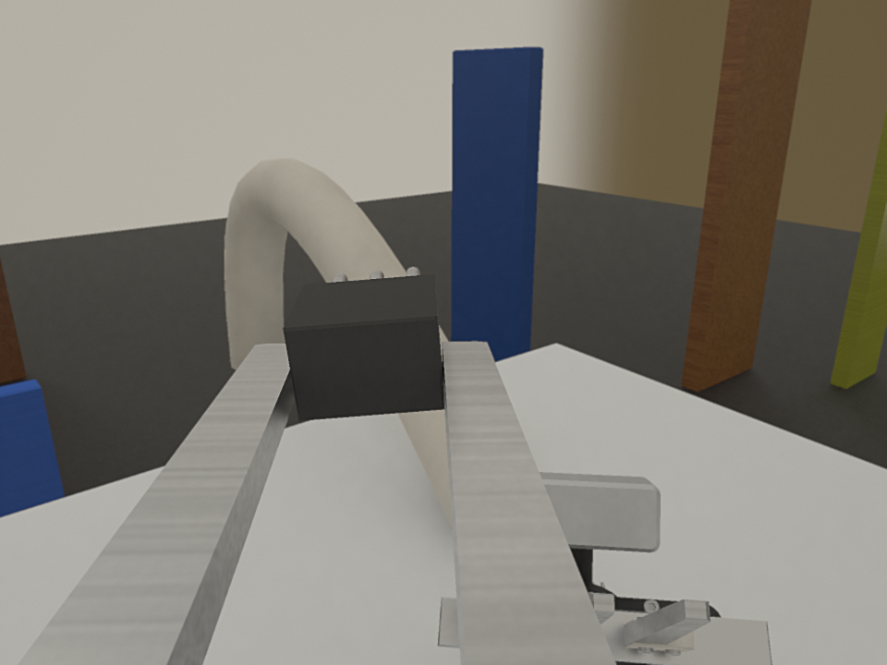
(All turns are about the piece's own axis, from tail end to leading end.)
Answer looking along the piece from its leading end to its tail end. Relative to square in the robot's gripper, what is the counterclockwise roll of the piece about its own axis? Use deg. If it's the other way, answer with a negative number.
-4
